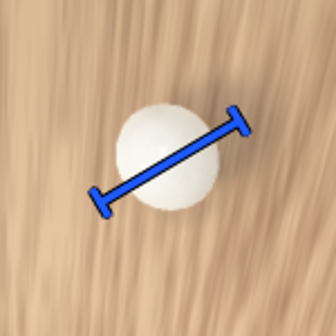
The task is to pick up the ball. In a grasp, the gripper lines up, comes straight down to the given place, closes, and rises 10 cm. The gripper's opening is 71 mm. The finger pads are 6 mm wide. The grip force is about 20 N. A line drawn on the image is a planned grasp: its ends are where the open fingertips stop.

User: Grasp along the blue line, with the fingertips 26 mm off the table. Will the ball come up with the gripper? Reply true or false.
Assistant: true
